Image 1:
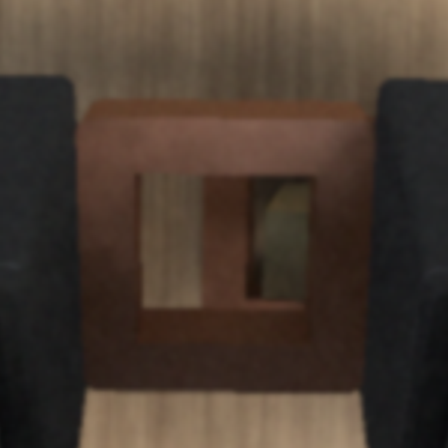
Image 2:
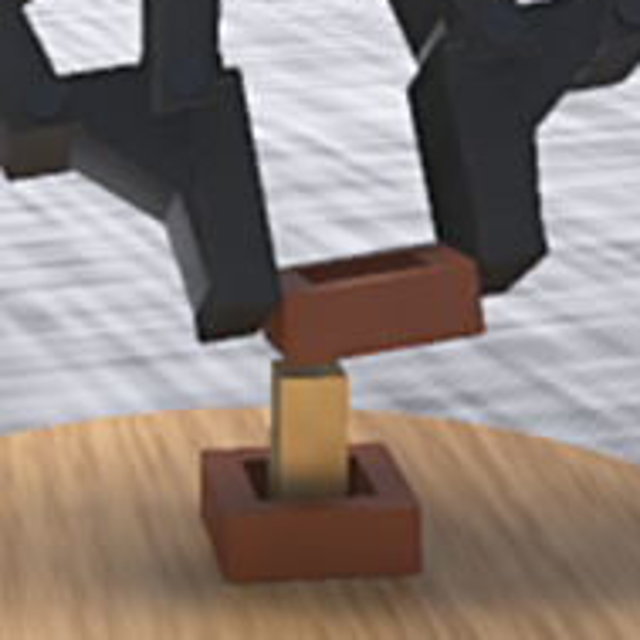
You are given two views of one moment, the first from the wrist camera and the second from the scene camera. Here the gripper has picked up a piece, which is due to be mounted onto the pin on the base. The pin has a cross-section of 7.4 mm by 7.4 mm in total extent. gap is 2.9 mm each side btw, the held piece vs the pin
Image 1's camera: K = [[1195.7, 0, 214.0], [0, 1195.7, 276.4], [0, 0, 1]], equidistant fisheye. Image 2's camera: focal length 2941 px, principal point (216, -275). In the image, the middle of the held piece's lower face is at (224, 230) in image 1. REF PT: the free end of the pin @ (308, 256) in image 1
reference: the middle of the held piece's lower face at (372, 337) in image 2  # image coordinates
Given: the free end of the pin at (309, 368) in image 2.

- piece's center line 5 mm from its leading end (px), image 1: (224, 250)
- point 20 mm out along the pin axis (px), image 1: (289, 308)
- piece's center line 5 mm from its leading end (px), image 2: (365, 291)
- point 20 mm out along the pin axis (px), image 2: (310, 188)
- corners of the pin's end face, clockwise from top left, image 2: (270, 359), (336, 357), (348, 377), (281, 379)
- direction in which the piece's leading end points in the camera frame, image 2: [0.14, 0.99, -0.04]
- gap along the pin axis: 4 mm
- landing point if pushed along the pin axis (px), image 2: (371, 373)
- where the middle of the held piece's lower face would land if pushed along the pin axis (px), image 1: (231, 223)
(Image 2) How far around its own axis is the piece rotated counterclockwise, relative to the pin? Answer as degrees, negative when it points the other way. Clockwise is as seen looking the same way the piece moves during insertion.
0.0
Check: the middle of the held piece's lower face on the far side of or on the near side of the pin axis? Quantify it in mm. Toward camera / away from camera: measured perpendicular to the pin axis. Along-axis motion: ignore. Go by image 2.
near side, 1 mm
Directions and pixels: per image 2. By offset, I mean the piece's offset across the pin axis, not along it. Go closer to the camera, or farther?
Farther.
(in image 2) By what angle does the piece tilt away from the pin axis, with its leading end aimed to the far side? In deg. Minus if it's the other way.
-6.8
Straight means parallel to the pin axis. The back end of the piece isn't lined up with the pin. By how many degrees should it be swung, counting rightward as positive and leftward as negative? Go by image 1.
-7.4°
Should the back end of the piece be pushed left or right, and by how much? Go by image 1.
Left, 7.4°
